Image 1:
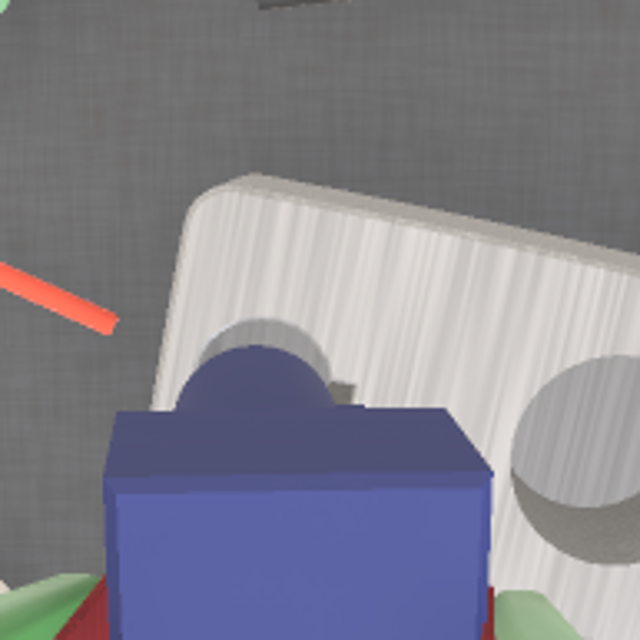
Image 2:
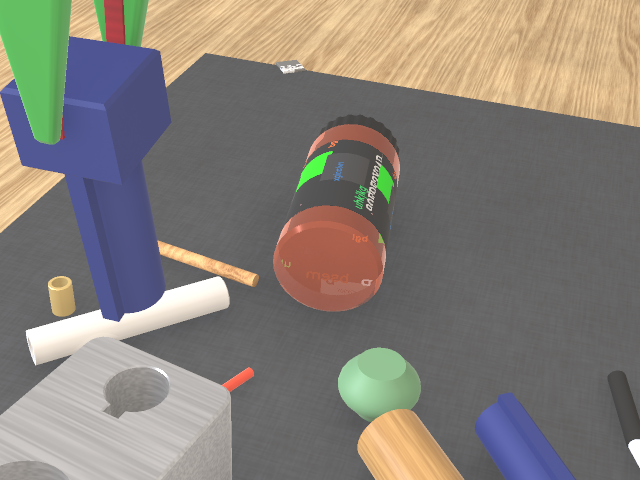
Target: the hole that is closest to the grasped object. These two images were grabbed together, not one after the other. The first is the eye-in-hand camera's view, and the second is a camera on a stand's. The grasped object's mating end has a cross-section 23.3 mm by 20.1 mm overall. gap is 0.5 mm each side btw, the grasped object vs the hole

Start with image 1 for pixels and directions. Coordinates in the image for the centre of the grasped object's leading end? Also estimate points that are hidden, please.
[254, 426]
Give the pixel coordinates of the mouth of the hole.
[261, 388]
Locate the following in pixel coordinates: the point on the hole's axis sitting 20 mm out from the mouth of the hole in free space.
[248, 414]
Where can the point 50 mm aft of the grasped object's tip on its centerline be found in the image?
[279, 554]
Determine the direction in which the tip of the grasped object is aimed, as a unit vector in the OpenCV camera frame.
[-0.12, -0.34, 0.93]
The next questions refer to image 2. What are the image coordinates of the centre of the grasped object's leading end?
[132, 289]
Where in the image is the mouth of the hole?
[137, 387]
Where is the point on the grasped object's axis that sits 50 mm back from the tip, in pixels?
[101, 153]
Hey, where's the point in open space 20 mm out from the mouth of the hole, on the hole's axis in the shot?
[132, 342]
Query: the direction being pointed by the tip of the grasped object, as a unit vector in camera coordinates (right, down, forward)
[0.02, 0.75, 0.66]
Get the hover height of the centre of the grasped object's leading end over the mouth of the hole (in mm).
44.6 mm
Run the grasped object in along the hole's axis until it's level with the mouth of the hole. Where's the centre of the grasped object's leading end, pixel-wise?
[142, 396]
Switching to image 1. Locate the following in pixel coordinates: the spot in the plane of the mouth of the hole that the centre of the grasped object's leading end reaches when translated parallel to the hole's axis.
[282, 364]
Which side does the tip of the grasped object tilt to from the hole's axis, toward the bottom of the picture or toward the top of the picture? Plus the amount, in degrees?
Up, 1 deg
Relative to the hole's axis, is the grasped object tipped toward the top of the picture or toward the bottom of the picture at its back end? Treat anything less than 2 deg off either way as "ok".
ok
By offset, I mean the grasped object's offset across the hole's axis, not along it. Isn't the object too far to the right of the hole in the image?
Yes
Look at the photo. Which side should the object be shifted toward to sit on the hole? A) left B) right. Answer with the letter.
A
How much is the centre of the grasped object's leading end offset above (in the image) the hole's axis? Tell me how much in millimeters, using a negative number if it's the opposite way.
+3.6
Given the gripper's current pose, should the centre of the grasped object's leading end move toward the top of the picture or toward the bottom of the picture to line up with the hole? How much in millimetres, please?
Down, 3.6 mm
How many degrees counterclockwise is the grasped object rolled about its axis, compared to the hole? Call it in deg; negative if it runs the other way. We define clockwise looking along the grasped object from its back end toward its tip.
+11
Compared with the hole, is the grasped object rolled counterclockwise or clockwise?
Counterclockwise
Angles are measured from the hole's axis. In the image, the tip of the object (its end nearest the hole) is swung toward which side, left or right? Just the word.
left
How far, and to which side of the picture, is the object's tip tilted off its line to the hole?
8° to the left
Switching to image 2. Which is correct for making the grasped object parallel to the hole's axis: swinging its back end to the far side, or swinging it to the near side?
Far side
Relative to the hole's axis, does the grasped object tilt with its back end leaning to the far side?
No
